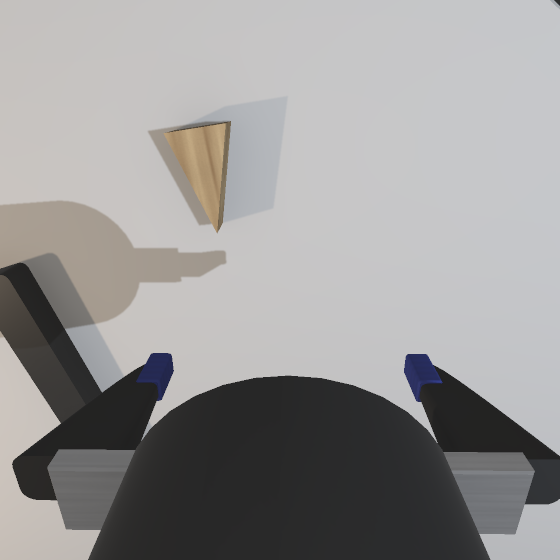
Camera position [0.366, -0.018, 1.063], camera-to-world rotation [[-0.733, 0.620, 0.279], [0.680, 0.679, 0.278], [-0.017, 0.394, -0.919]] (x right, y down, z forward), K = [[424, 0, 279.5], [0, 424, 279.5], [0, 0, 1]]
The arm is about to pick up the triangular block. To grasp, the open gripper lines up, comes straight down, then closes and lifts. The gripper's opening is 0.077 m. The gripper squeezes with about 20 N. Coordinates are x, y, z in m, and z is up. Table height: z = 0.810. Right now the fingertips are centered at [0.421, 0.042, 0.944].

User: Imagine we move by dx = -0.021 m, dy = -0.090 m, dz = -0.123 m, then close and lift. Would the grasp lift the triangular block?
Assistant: No

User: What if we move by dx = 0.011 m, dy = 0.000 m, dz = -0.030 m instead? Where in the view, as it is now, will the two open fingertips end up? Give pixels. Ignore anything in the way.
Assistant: [173, 336] and [363, 336]

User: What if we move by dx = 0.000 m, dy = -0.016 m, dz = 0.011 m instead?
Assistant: [124, 350] and [381, 351]

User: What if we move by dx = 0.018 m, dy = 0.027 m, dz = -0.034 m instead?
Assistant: [212, 380] and [388, 380]
